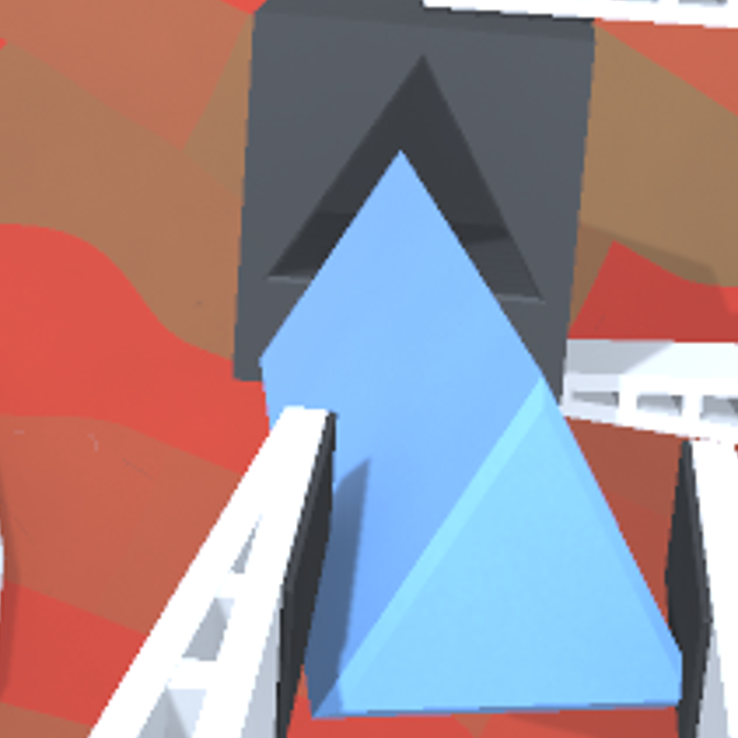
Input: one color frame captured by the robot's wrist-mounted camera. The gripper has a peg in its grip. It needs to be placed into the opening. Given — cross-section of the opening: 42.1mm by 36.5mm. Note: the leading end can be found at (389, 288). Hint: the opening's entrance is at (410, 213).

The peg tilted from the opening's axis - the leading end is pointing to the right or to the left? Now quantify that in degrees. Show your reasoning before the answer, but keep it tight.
Leading end at (389, 288)
50 mm back along its center line: (440, 408)
If it were straight, that would be at (349, 429)
The difference has a component of 82.7 px to the right
At about 8.94 px/mm, that's 82.7 / 8.94 = 9.3 mm
Its rear end leans asin(9.3 / 50) = 11° that way, so its leading end points to the left
Answer: 11° left
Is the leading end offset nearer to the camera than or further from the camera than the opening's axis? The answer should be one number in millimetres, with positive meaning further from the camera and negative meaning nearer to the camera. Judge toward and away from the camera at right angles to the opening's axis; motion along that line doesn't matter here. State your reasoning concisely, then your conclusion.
Leading end at (389, 288), opening at (410, 213)
Gap along the axis ≈ 29.2 mm
Pushed straight in, it lands at (406, 229)
Its miss has a component of 17.0 px further from the camera
Scale that way ≈ 6.18 px/mm
Offset = 17.0 / 6.18 = 2.8 mm
Answer: 2.8
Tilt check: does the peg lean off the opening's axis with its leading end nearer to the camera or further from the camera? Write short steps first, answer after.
Leading end at (389, 288)
50 mm back along its center line: (440, 408)
If it were straight, that would be at (349, 429)
The difference has a component of 40.4 px nearer to the camera
At about 8.46 px/mm, that's 40.4 / 8.46 = 4.8 mm
Its rear end leans asin(4.8 / 50) = 6° that way, so its leading end points further from the camera
Answer: further
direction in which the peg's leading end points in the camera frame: [-0.22, -0.13, 0.97]
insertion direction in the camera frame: [-0.02, -0.18, 0.98]
